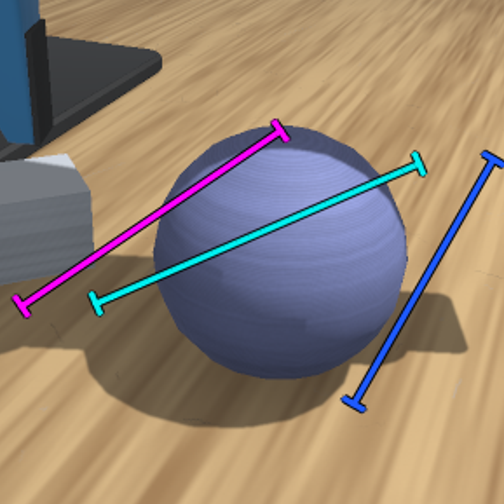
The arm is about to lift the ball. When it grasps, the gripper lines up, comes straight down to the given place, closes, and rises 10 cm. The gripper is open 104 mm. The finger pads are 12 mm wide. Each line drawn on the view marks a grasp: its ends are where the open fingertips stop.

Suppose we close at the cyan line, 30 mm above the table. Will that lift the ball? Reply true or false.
true
